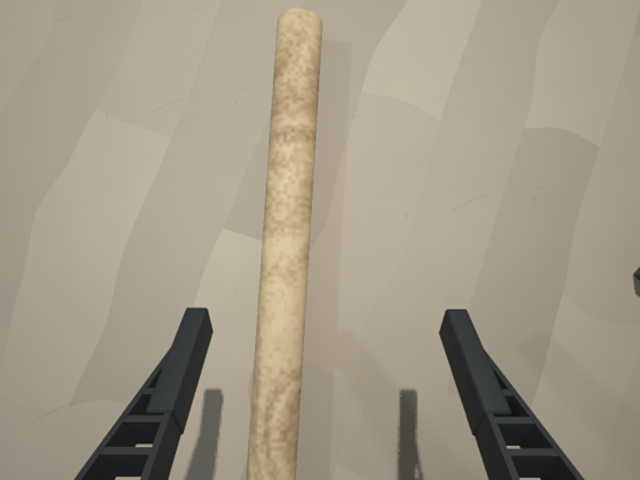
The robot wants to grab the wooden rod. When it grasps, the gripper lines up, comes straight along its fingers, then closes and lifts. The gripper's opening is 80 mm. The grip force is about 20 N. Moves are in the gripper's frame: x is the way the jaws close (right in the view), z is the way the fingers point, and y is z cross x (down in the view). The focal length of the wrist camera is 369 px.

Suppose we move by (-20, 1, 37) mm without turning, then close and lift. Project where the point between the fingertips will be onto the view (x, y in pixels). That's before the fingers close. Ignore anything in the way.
(278, 256)

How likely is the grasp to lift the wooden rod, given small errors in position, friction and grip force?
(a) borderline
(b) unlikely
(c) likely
b
